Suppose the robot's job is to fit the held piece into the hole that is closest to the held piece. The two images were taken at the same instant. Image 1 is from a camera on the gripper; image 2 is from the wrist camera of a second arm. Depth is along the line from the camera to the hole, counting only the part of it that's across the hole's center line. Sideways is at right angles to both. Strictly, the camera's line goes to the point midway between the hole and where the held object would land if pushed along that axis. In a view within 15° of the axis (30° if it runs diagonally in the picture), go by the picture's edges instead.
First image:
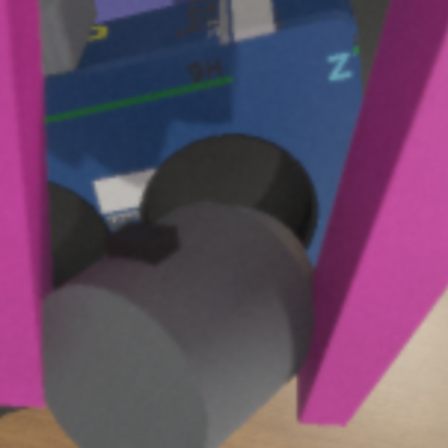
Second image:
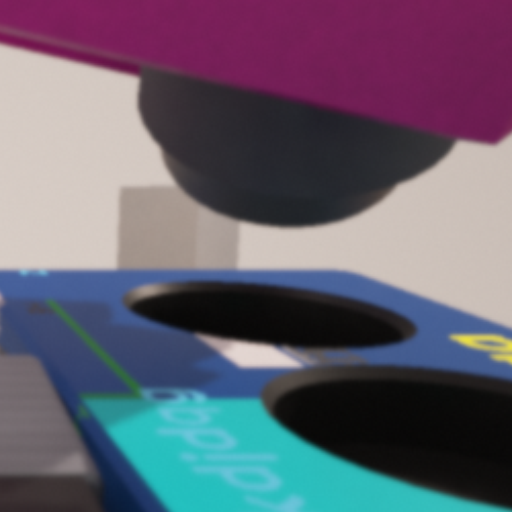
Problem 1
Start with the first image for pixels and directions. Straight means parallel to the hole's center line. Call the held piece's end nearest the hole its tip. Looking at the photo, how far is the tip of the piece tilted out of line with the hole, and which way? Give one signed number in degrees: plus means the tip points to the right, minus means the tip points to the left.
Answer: 34°

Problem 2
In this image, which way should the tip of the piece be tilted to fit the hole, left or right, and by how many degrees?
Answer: Left, 34 degrees

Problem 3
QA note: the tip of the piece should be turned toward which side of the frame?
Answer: Left

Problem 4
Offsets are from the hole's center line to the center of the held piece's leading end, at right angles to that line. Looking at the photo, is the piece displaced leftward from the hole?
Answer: No

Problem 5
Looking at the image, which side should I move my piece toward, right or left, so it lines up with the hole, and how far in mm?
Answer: Left, 3.2 mm

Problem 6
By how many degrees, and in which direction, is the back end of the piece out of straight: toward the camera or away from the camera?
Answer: 7°, toward the camera

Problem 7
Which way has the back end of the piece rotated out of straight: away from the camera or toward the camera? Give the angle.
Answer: Toward the camera, 7°
